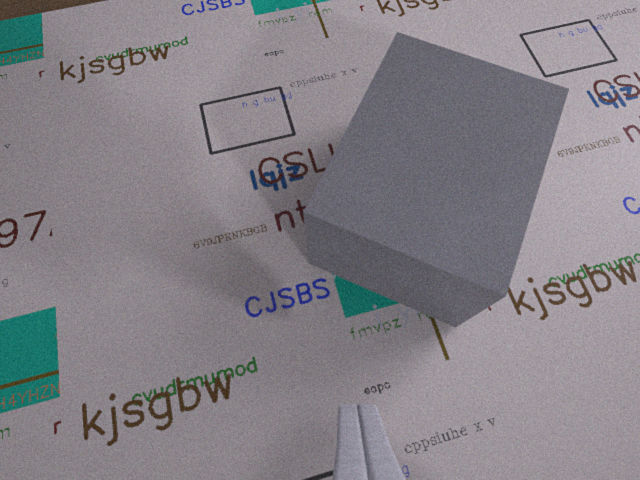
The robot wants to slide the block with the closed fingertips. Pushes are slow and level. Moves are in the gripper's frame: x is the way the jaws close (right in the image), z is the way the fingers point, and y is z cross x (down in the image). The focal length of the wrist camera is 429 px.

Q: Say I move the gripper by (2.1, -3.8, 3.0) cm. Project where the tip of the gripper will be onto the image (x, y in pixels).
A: (416, 250)

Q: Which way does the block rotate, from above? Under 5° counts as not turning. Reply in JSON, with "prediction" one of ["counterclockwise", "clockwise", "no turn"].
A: {"prediction": "no turn"}

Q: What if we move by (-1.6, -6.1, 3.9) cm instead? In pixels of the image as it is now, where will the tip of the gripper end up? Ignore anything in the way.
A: (298, 174)
